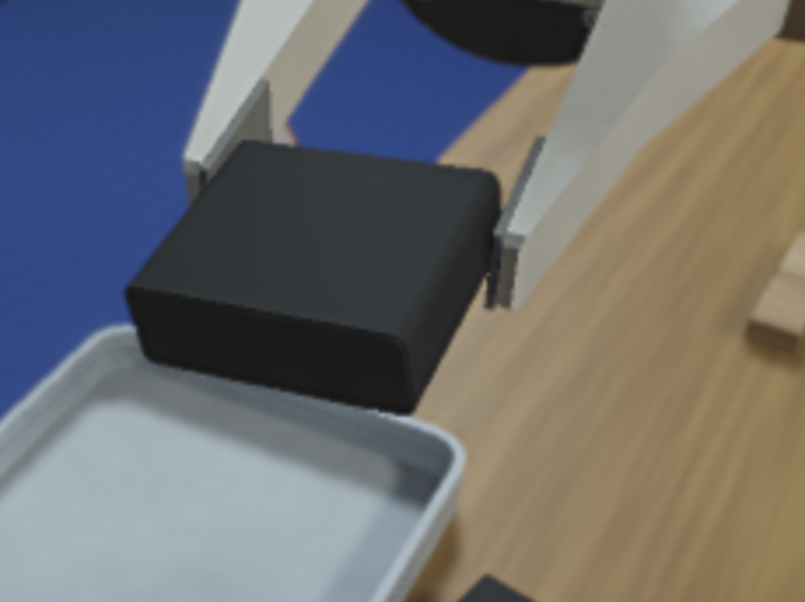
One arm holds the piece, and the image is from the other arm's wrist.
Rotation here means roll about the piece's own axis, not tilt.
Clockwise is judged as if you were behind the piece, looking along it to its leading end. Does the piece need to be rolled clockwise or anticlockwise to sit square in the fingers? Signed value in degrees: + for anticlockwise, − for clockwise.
8
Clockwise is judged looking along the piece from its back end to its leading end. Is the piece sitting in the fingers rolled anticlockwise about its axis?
No
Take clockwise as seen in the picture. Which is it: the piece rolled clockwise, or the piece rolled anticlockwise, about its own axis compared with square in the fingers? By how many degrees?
8 degrees anticlockwise
